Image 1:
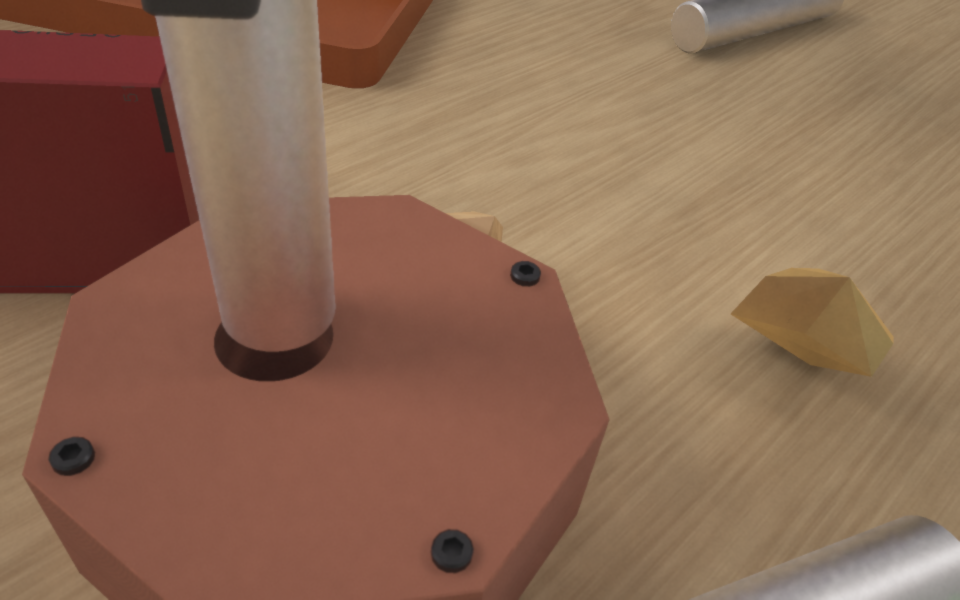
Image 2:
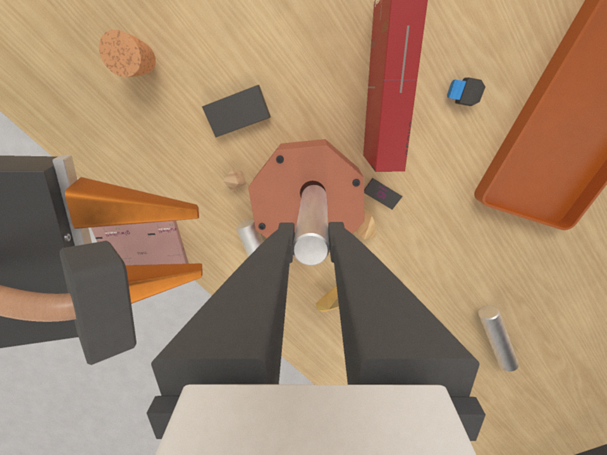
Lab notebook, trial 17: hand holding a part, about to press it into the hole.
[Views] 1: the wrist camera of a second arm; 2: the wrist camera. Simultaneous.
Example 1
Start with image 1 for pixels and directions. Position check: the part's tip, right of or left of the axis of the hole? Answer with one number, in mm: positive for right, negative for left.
2

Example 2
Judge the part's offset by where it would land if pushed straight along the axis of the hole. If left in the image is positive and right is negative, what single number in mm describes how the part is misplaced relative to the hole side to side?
-2 mm
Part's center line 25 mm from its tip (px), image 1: (265, 213)
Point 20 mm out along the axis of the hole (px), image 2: (312, 200)
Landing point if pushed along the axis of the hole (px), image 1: (281, 331)
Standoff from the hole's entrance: 5 mm
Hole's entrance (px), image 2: (312, 193)
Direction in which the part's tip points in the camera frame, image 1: [-0.09, 0.70, 0.71]
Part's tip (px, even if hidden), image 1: (279, 312)
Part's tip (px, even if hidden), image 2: (314, 196)
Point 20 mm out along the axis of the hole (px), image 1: (263, 261)
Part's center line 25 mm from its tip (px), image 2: (313, 206)
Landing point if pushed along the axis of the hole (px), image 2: (314, 194)
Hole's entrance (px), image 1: (274, 336)

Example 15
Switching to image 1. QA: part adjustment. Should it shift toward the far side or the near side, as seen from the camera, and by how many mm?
Near side, 1 mm

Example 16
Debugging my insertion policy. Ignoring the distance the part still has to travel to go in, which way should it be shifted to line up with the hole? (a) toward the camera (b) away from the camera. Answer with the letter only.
a

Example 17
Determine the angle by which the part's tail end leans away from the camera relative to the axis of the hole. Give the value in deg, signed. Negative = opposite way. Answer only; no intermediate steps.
-1

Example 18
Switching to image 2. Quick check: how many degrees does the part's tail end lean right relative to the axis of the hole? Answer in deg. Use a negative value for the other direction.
-1

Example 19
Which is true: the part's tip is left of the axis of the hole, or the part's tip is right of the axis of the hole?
Right

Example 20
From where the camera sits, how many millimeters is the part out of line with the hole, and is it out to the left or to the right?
1 mm, to the right
